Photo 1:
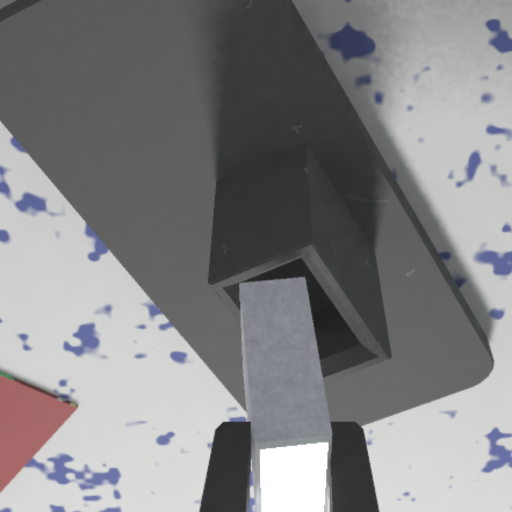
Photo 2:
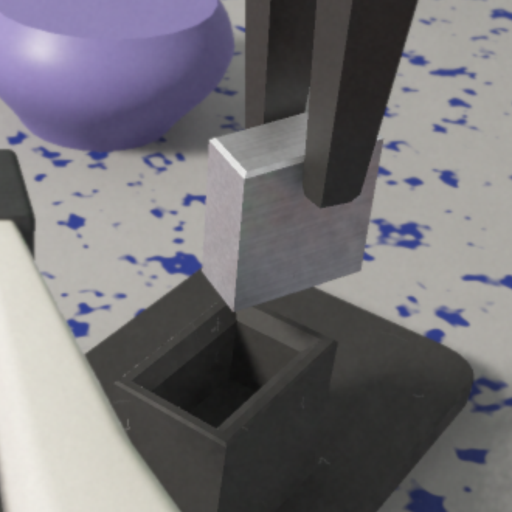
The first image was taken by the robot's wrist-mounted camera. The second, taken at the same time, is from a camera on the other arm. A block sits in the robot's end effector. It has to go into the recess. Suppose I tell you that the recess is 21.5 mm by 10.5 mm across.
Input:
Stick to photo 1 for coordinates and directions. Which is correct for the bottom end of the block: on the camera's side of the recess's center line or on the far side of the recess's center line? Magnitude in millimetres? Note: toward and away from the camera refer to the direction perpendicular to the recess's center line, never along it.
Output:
Camera's side, 9.9 mm
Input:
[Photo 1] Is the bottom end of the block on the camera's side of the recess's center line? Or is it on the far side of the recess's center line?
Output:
Camera's side
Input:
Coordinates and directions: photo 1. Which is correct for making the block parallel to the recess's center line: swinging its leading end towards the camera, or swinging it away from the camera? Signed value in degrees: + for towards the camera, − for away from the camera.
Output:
-7
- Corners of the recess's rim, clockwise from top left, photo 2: (151, 380), (238, 309), (302, 340), (218, 417)
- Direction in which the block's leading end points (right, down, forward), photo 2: [0.07, 0.79, 0.61]
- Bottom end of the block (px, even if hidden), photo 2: (280, 274)
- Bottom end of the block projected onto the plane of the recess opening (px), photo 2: (272, 325)
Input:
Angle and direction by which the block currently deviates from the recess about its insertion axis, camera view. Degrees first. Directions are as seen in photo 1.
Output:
28° clockwise
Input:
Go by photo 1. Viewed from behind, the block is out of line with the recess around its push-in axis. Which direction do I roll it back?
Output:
Counterclockwise
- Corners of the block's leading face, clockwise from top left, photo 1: (243, 282), (300, 276), (298, 359), (246, 364)
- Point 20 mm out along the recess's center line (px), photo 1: (308, 434)
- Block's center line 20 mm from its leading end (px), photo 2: (293, 160)
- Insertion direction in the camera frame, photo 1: [-0.02, -0.51, 0.86]
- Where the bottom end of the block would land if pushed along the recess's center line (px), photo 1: (271, 277)
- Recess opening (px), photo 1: (303, 323)
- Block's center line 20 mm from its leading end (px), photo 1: (289, 456)
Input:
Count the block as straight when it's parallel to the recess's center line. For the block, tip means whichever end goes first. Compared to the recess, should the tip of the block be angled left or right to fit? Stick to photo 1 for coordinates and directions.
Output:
Right.
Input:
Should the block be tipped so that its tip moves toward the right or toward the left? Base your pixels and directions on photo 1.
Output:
Its tip should move toward the right.
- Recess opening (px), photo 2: (229, 360)
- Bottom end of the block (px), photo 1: (272, 322)
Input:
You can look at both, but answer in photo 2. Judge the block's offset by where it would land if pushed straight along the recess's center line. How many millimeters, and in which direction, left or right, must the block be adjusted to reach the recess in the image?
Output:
5.2 mm, left
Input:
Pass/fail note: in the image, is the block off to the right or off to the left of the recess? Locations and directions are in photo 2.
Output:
Off to the right
